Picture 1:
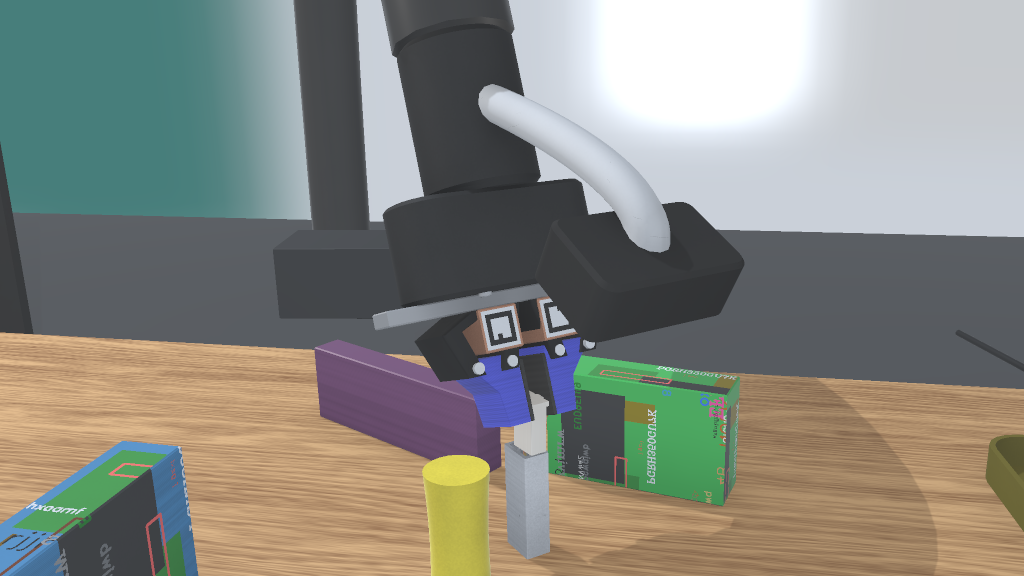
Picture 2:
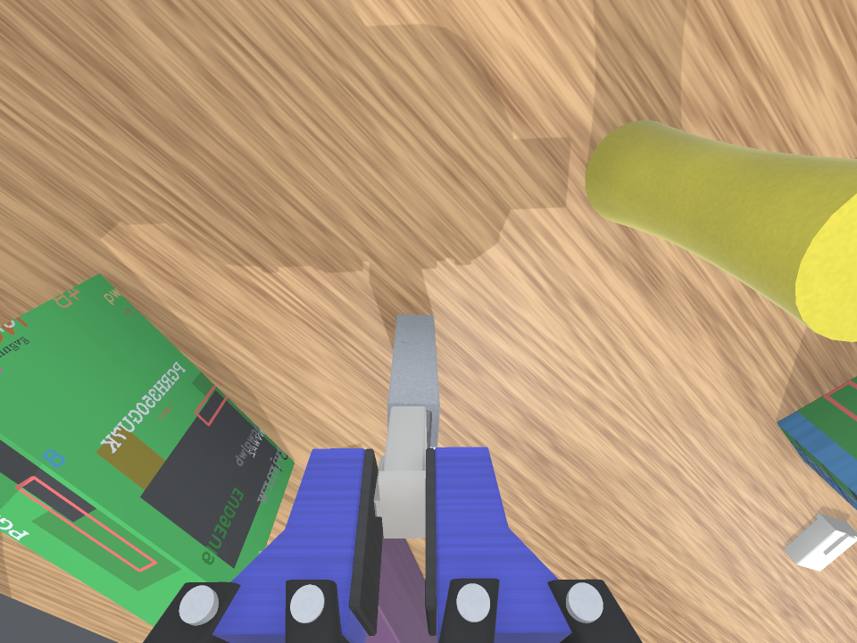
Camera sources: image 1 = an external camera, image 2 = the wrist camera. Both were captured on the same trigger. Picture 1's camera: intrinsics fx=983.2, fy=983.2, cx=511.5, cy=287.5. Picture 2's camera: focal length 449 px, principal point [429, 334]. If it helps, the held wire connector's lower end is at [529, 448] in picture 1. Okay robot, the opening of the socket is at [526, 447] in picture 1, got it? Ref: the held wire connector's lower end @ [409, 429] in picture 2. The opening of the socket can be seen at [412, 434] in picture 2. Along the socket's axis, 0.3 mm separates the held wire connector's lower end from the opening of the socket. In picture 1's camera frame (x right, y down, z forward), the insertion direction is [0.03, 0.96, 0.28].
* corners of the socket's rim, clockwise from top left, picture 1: [509, 444], [526, 439], [543, 451], [526, 456]
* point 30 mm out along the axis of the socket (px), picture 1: [524, 378]
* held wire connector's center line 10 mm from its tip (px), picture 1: [529, 425]
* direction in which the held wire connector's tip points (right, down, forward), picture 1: [0.00, 0.96, 0.27]
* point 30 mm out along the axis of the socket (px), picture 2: [410, 556]
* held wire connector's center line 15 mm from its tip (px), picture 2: [405, 480]
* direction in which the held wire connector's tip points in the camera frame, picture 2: [0.01, -0.45, 0.89]
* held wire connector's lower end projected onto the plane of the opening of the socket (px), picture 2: [409, 428]
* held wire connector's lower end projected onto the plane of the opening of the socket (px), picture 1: [529, 448]
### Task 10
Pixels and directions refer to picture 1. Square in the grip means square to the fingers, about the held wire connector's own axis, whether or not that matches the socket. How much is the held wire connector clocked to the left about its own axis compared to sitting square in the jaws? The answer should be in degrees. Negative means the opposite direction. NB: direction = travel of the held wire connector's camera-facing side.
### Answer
0
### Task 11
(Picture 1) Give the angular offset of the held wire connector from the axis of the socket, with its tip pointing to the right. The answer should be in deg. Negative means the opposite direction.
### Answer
-1
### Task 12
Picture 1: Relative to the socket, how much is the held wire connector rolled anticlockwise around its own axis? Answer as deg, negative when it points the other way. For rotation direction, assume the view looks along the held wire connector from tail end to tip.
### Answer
4
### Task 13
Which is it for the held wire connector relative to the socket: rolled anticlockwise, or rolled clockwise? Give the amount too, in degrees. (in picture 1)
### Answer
anticlockwise, 4°
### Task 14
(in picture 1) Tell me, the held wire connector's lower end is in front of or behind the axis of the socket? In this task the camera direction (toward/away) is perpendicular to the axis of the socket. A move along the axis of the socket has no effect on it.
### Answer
in front
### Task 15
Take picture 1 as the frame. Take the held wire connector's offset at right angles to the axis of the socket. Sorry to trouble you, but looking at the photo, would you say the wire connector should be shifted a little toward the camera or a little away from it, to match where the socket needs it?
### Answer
away
